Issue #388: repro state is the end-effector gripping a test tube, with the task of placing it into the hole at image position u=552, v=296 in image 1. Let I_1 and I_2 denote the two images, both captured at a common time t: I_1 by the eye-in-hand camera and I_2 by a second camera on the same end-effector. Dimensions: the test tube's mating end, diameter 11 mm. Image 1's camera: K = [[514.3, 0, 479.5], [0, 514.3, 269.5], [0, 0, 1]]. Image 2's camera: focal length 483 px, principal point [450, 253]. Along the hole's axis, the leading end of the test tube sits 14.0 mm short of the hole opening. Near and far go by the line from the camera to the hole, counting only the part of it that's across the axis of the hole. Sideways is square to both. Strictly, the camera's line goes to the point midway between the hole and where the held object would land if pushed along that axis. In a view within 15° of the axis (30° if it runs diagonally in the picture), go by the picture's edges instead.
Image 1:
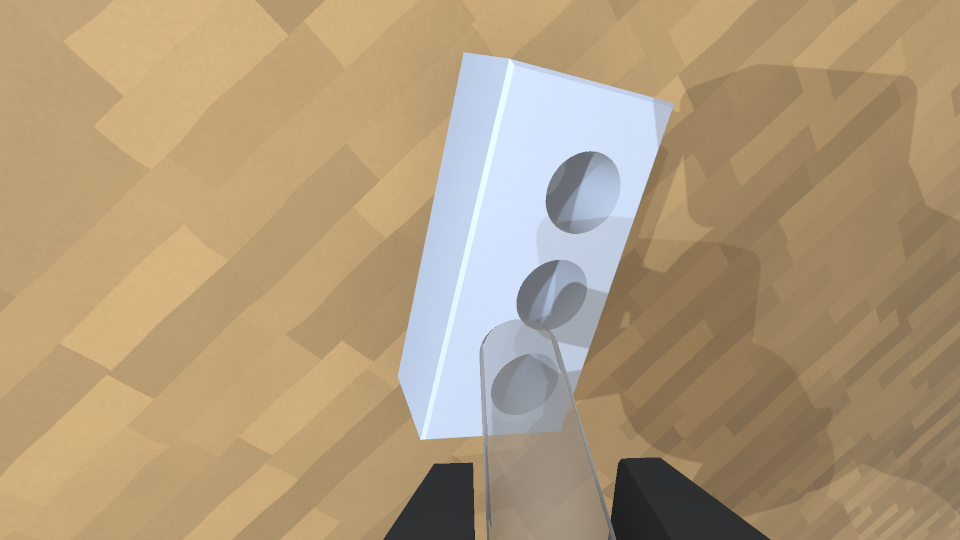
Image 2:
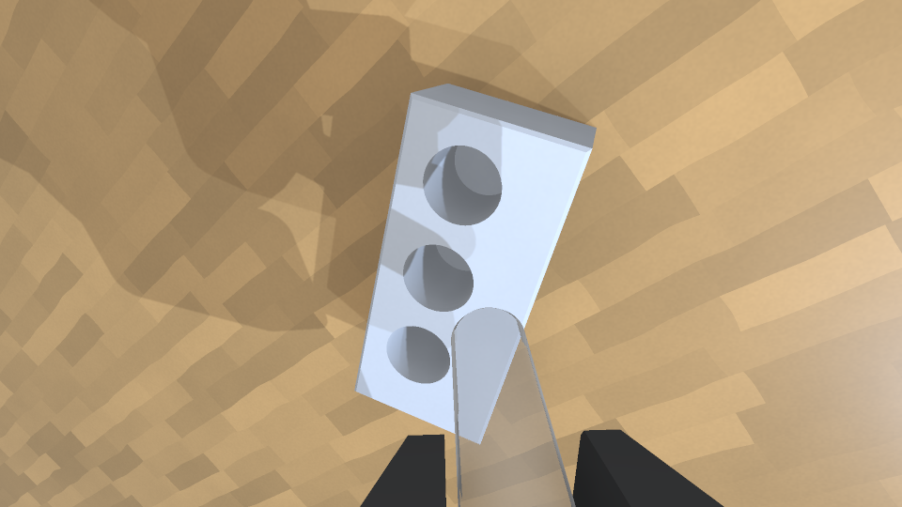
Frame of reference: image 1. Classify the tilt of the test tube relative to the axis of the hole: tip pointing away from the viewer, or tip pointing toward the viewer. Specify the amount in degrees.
12 deg away
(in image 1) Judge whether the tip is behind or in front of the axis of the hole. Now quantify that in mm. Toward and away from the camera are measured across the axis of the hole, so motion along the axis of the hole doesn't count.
8.4 mm in front
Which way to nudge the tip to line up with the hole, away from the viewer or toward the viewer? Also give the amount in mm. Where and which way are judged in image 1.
8.4 mm away
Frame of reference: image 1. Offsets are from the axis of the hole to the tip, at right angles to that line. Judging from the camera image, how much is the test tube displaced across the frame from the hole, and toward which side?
9.4 mm toward the left
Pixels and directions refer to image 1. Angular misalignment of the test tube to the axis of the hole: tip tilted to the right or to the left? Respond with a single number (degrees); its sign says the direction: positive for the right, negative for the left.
14
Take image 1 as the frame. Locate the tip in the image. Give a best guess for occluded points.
[518, 350]
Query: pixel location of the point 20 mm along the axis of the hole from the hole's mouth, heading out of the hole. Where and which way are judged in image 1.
[619, 360]
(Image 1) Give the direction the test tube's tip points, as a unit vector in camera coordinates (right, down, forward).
[-0.02, -0.42, 0.91]
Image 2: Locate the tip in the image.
[487, 335]
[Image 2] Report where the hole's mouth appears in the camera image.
[437, 279]
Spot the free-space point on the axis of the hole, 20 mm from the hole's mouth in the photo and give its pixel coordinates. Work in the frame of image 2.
[393, 338]
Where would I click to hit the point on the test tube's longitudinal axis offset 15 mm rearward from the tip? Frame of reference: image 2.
[499, 406]
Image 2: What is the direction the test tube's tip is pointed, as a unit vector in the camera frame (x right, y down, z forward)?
[-0.02, -0.42, 0.91]
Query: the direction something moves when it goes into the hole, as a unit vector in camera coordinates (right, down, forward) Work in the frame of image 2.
[0.30, -0.39, 0.87]
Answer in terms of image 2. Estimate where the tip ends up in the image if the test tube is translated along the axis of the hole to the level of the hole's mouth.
[505, 293]
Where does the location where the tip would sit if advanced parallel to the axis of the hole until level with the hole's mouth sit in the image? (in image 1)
[483, 304]
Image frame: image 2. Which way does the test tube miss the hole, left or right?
right
